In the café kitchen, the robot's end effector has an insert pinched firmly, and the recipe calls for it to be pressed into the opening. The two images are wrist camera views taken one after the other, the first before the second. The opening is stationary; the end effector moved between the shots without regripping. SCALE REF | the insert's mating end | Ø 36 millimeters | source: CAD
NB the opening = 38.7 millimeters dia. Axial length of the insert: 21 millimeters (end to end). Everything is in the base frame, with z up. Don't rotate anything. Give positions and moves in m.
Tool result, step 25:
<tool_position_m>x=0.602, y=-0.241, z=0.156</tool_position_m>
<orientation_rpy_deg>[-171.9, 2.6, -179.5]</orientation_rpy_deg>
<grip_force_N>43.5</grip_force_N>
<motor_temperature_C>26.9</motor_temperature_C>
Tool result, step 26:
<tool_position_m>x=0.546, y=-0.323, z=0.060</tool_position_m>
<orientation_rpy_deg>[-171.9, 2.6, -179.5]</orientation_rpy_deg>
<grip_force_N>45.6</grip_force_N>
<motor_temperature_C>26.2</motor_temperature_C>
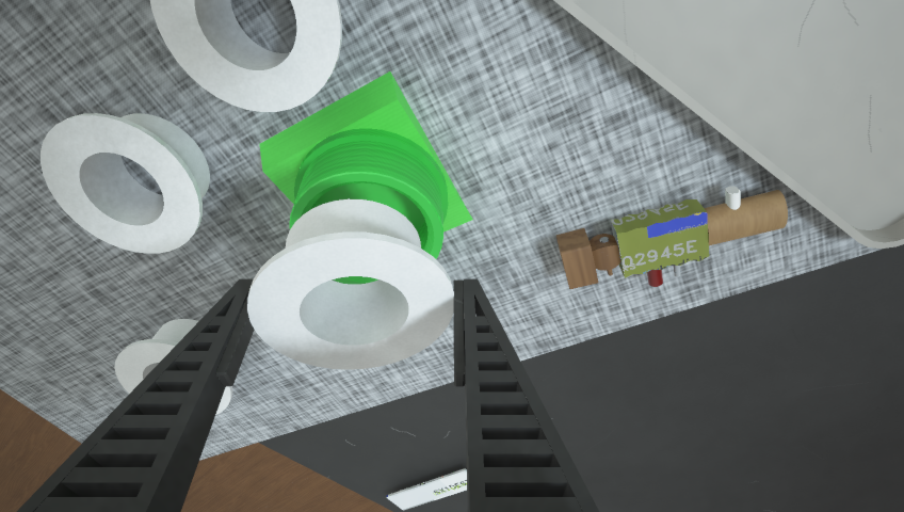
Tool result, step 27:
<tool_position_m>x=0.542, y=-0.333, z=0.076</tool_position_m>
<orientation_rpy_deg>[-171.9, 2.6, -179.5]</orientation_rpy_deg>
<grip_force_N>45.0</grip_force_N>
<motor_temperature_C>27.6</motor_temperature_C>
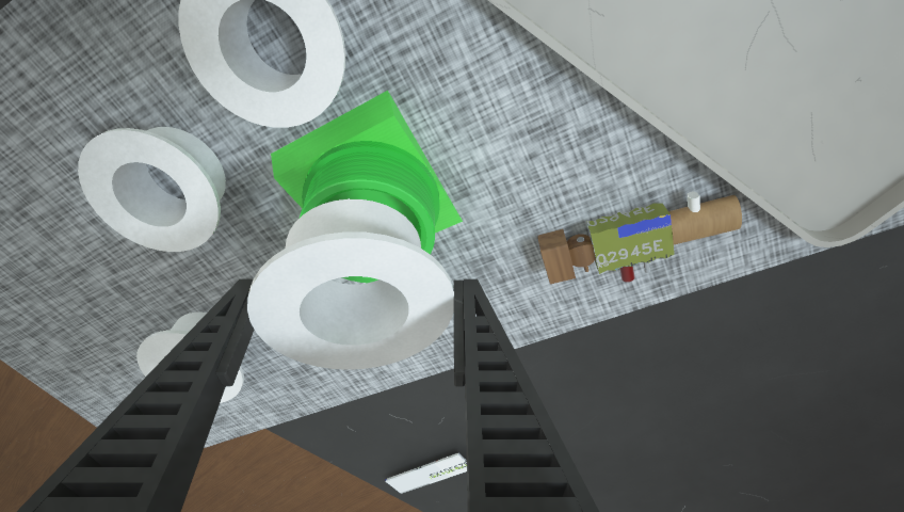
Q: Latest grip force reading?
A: 45.0 N
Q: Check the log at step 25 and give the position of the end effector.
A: x=0.602, y=-0.241, z=0.156
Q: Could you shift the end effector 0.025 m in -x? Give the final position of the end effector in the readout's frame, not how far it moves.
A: x=0.517, y=-0.333, z=0.076
